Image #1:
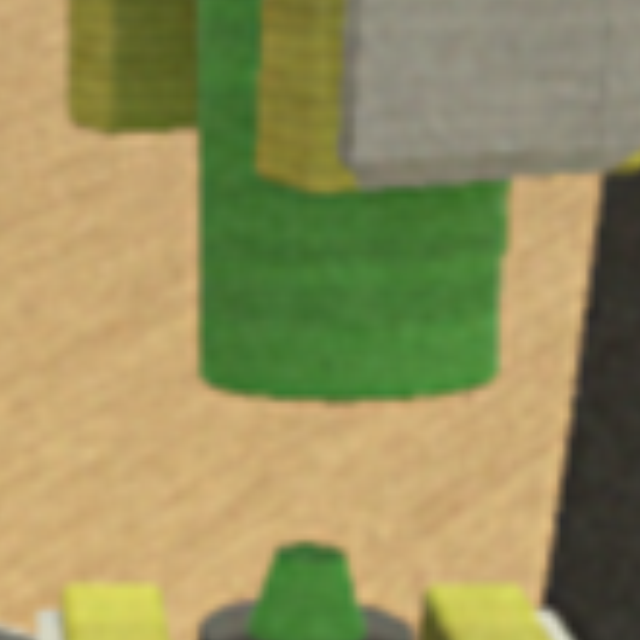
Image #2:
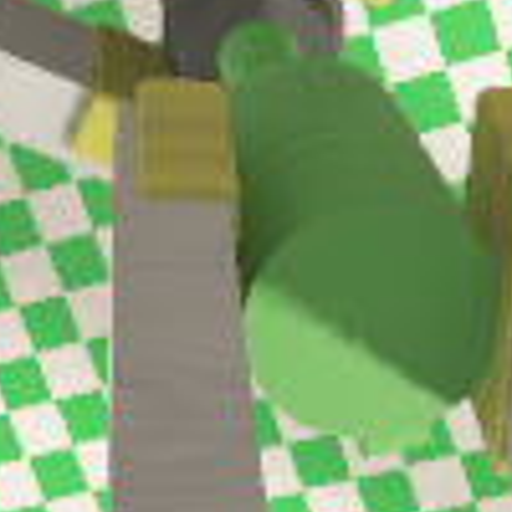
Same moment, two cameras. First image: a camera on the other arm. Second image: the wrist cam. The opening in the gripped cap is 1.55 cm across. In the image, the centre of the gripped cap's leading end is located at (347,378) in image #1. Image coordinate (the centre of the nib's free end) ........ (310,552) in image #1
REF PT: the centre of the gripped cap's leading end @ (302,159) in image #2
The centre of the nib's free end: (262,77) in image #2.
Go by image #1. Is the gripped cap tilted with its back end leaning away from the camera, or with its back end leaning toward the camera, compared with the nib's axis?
away
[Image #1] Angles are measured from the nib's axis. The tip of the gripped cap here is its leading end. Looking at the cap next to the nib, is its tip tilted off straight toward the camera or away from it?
Its tip is tilted off toward the camera.
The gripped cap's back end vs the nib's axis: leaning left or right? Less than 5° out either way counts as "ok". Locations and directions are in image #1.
ok
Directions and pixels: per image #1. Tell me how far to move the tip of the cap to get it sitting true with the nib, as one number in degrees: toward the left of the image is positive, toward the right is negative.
2°
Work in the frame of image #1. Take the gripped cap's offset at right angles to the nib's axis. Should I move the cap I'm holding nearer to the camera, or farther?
I should move it nearer.
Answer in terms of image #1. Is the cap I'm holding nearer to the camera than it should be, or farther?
It's farther than it should be.
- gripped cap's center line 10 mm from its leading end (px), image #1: (350,214)
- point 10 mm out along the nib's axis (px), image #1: (318,394)
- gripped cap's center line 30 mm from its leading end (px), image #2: (370,314)
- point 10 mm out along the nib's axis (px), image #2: (270,116)
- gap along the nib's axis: 10.1 mm
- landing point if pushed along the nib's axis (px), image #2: (292,118)
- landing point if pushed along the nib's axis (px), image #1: (338,533)
